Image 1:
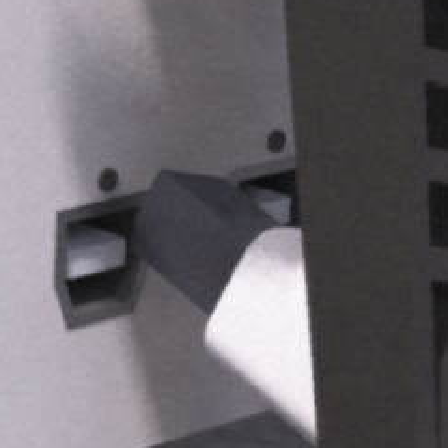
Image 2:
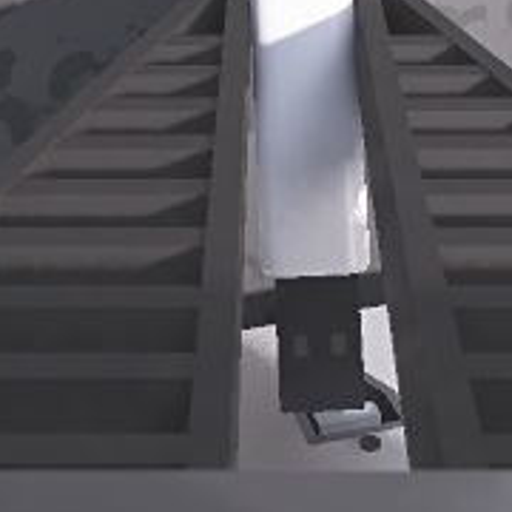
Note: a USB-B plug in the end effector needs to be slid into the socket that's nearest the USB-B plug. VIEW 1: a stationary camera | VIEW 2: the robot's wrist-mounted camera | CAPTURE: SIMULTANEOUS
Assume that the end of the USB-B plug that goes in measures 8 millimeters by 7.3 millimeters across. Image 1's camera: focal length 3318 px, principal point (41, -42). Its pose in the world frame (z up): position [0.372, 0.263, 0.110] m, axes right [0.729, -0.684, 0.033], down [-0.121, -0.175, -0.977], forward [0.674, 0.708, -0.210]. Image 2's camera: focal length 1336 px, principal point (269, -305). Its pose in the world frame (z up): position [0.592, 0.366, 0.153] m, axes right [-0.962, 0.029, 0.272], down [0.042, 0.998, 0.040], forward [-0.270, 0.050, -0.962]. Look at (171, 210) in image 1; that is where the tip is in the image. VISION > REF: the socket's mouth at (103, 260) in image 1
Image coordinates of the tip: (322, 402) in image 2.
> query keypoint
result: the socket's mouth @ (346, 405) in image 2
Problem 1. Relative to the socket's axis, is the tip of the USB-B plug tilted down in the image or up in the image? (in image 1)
Up
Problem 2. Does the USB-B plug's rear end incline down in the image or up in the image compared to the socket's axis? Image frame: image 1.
Down
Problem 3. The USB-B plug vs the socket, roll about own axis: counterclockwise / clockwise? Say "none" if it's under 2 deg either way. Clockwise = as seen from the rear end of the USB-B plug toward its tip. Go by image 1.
Clockwise
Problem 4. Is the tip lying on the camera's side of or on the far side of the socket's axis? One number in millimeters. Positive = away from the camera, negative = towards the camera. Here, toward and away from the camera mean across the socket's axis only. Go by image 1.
1.9
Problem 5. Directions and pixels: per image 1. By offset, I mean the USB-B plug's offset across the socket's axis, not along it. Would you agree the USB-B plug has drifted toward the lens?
No
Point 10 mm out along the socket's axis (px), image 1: (192, 291)
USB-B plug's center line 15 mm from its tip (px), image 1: (291, 311)
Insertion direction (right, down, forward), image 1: [-0.68, -0.18, 0.71]
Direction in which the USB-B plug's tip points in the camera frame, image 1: [-0.59, -0.47, 0.65]
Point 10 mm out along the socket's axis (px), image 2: (344, 307)
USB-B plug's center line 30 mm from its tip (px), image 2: (304, 75)
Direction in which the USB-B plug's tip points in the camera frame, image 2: [0.05, 0.96, -0.26]
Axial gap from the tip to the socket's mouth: 3.6 mm
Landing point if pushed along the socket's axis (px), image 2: (323, 438)
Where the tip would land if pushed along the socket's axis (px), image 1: (139, 200)
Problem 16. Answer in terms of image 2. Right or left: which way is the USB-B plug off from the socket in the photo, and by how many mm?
Left, 2.4 mm
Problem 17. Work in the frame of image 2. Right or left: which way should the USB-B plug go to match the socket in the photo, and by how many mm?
Right, 2.4 mm
